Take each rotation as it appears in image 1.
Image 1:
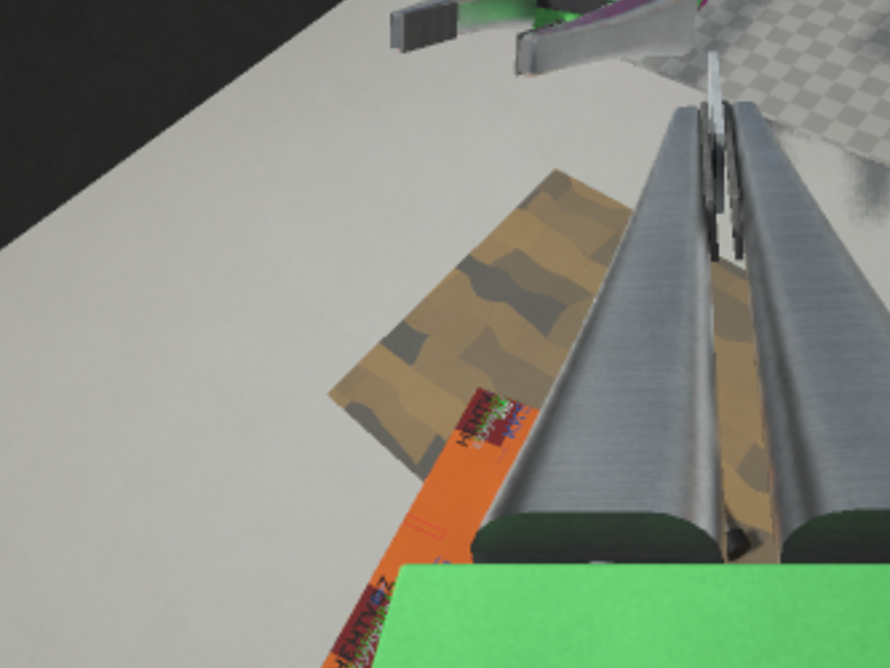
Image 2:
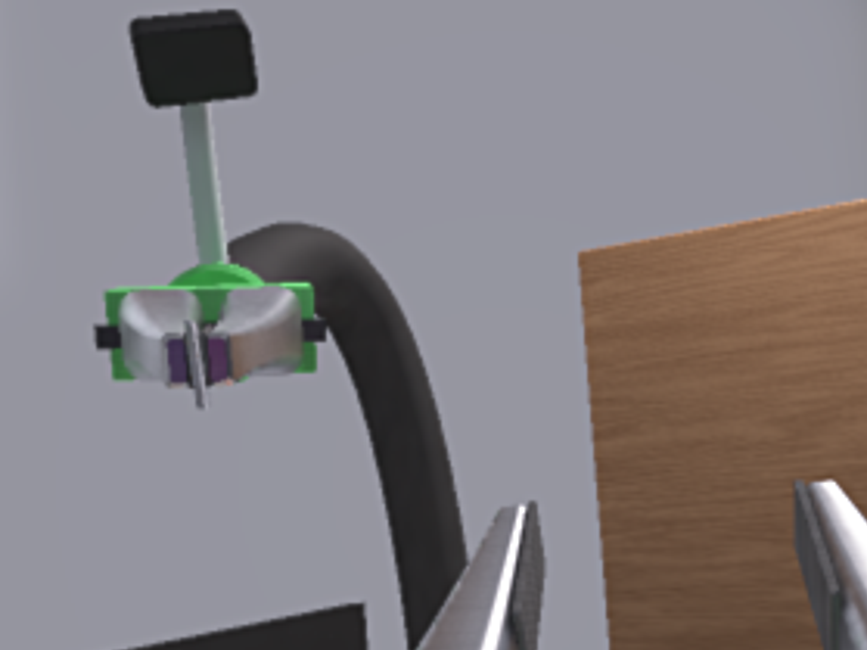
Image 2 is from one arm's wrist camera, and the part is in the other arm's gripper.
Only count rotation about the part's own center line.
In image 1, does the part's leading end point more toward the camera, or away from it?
away
